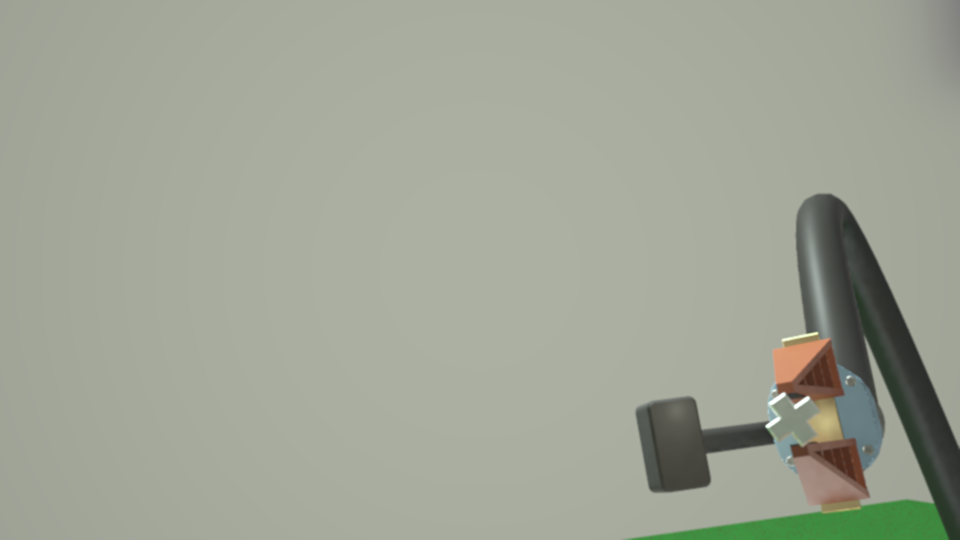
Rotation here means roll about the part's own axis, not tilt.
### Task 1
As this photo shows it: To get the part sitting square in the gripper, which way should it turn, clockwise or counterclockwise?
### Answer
clockwise
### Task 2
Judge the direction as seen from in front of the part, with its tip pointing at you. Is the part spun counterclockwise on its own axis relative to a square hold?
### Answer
yes
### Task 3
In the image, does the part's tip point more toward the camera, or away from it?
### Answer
toward
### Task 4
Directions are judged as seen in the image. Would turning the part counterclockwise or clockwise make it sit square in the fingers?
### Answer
clockwise
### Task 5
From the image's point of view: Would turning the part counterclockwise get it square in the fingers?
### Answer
no
